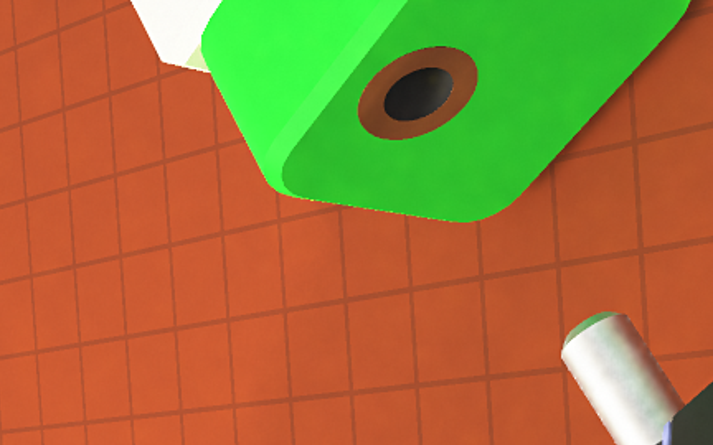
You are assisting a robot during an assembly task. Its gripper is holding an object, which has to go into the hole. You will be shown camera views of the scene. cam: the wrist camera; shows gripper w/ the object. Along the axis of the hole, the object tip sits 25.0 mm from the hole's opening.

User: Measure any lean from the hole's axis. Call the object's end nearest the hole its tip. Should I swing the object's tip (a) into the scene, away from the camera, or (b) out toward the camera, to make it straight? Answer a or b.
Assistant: a
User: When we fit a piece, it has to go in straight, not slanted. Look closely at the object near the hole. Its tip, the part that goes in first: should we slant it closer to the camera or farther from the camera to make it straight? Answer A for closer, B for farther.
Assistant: B
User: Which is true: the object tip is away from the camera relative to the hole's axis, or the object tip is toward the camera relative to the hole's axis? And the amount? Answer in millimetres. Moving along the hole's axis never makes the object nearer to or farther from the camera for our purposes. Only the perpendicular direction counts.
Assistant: Toward, 2.3 mm
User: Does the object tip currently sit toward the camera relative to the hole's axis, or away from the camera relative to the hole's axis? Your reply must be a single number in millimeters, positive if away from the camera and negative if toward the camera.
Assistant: -2.3
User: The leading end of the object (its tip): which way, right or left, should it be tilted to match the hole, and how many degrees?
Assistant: Right, 3°
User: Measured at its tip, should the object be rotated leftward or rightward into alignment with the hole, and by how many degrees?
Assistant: Rightward, 3°
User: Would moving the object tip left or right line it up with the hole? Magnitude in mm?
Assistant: Left, 2.3 mm
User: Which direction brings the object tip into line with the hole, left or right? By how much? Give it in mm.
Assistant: Left, 2.3 mm
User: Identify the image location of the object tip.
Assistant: x=588, y=327
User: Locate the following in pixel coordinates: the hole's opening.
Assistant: x=418, y=94
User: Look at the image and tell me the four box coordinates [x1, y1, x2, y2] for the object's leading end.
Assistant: [565, 311, 611, 343]
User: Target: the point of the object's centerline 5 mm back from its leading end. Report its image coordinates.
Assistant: x=626, y=386
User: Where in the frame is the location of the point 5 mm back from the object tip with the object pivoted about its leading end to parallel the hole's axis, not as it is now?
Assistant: x=621, y=385
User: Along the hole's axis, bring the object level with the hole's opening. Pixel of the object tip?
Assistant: x=435, y=63
